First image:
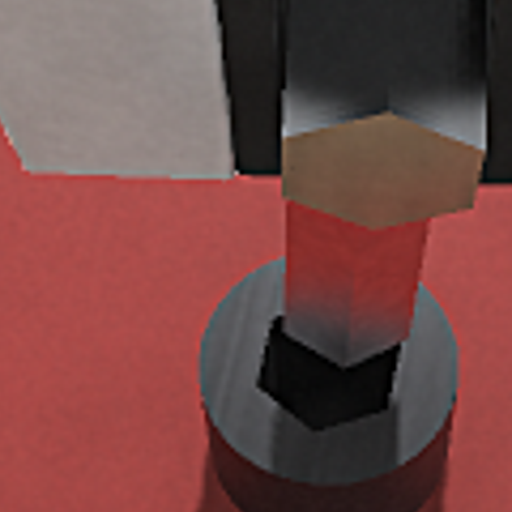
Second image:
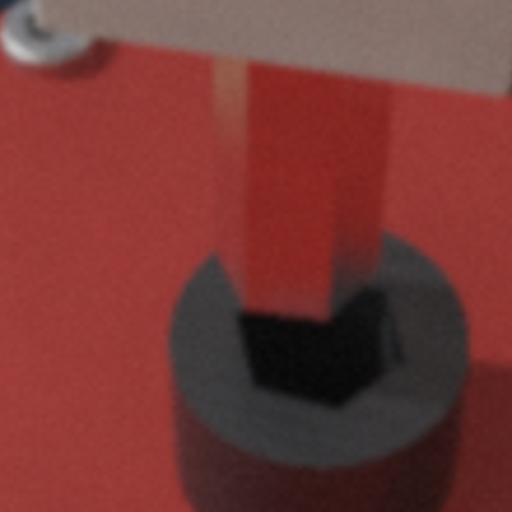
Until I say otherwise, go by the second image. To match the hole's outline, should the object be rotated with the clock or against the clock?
with
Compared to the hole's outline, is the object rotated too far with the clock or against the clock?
against
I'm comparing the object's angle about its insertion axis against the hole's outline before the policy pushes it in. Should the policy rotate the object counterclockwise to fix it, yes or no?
No.
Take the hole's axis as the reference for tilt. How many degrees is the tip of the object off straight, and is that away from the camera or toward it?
2°, toward the camera
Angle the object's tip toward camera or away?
away
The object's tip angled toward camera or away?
toward
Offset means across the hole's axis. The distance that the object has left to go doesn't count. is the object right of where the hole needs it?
no
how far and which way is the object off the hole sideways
1 mm left
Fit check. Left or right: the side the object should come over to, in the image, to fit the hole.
Right
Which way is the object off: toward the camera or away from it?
Away from the camera, 1 mm.
